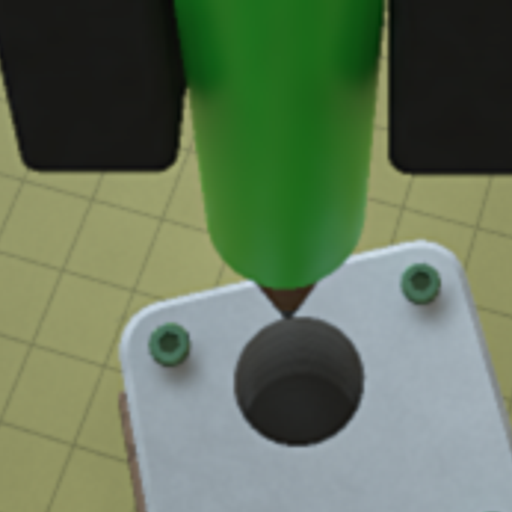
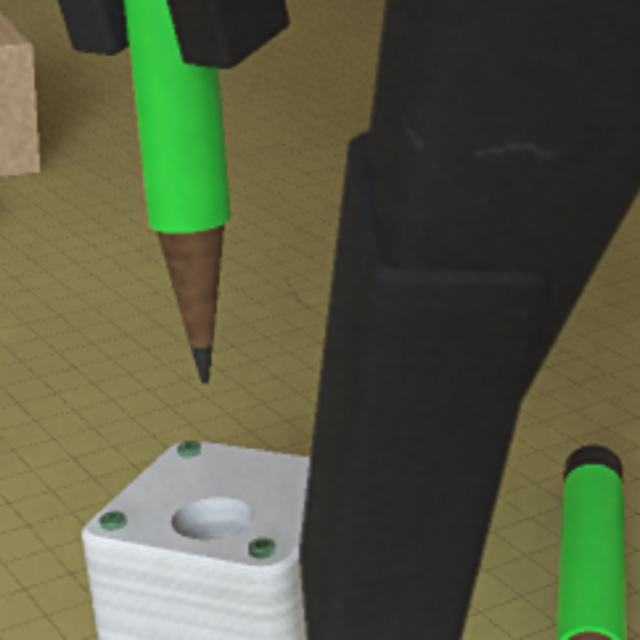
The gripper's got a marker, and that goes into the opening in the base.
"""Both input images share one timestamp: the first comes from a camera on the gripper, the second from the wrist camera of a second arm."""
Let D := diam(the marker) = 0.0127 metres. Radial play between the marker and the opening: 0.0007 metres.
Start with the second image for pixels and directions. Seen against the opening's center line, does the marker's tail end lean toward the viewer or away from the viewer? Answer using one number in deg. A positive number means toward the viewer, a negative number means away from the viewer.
-1

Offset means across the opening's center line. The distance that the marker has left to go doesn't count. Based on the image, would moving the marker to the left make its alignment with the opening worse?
No

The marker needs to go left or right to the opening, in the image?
Left

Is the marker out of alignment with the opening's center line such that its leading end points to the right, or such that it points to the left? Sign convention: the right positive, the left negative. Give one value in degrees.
-1

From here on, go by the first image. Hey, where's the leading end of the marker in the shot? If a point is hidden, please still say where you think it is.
(288, 312)

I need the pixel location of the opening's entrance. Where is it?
(299, 380)

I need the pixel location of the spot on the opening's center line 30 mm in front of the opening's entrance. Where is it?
(296, 285)

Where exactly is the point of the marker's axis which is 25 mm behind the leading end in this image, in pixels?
(286, 219)

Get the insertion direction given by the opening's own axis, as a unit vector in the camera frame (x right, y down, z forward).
[-0.04, 0.54, 0.84]

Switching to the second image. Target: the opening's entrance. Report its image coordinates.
(212, 518)

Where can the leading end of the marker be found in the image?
(205, 382)

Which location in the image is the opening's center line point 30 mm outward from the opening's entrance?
(194, 355)

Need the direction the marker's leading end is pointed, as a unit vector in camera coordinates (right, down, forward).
[0.10, 0.90, 0.43]

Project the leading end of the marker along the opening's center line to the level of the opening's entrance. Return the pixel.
(219, 517)

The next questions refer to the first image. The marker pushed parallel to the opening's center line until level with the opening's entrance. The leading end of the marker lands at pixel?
(291, 388)

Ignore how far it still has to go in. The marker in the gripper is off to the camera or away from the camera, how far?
To the camera, 0.8 mm.
